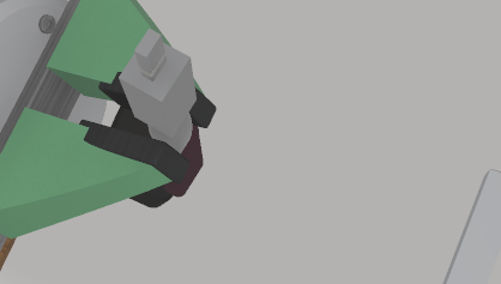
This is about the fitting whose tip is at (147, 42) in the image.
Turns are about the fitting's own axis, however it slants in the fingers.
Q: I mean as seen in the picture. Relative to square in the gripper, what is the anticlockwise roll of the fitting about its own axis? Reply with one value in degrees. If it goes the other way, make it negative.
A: -7
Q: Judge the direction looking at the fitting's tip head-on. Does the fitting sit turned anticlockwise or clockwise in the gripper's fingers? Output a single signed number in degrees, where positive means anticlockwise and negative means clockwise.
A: -7
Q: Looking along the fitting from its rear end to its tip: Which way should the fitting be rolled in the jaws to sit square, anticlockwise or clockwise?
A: clockwise
